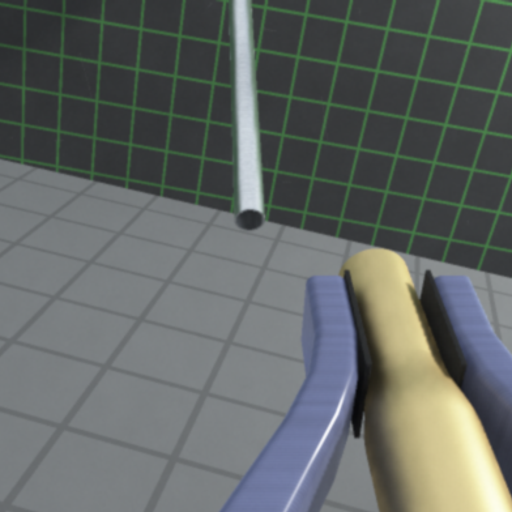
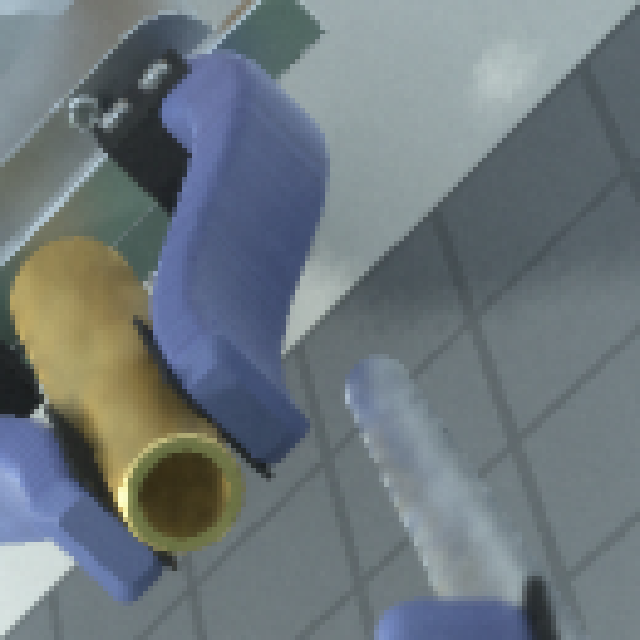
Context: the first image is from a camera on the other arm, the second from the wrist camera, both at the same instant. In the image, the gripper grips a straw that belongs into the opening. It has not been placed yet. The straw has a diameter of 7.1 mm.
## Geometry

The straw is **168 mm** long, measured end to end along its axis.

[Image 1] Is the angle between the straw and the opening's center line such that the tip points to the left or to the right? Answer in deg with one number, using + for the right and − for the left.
-4
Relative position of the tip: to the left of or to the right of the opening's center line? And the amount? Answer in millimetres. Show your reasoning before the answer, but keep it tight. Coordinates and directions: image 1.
Tip at (249, 220), opening at (372, 276)
Gap along the axis ≈ 21.3 mm
Pushed straight in, it lands at (254, 273)
Its miss has a component of 114.3 px to the left
Scale that way ≈ 4.86 px/mm
Offset = 114.3 / 4.86 = 23.5 mm
Answer: Left, 23.5 mm
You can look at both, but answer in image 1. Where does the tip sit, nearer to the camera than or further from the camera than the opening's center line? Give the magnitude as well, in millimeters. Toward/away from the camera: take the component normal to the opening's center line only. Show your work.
Image 1: tip at (249, 220), opening at (372, 276)
Image 2: tip at (378, 389), opening at (183, 495)
Let g be the gap along the axis, d the offset away from image 1's camera, and s the offset to the right in image 1
s ≈ -23.5 mm
In image 1 it looks 20.6 mm out along the axis: 0.61 g - 0.79 d - 0.1 s = 20.6
In image 2 it looks 0.4 mm out along the axis: 0.36 g + 0.93 d + 0.04 s = 0.4
Solving: g = 21.2 mm, d = -6.8 mm
Answer: Nearer, 6.8 mm
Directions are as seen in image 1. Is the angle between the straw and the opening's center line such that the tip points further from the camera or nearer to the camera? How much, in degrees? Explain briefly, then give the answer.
Tip at (249, 220)
50 mm back along its center line: (243, 91)
If it were straight, that would be at (240, 128)
The difference has a component of 37.3 px nearer to the camera
At about 3.41 px/mm, that's 37.3 / 3.41 = 10.9 mm
Its tail end leans asin(10.9 / 50) = 13° that way, so its tip points further from the camera
Answer: Further, 13 degrees
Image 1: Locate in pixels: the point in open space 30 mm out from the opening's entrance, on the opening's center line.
(349, 203)
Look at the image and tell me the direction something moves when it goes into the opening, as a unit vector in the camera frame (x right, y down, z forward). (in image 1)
[0.02, 0.61, -0.79]
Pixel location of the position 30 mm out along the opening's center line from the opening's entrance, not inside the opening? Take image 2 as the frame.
(234, 585)
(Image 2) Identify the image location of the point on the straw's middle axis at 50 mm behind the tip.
(421, 465)
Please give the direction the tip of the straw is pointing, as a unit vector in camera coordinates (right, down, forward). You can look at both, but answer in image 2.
[0.09, -0.24, 0.97]
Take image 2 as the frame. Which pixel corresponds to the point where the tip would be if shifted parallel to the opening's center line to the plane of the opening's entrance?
(332, 336)
